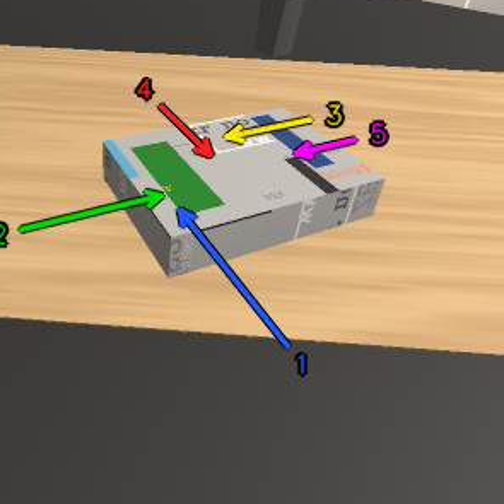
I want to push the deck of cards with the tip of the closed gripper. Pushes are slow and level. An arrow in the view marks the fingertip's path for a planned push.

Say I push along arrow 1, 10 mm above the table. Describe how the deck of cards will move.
It slides, and turns clockwise by about 20° (seen from above).
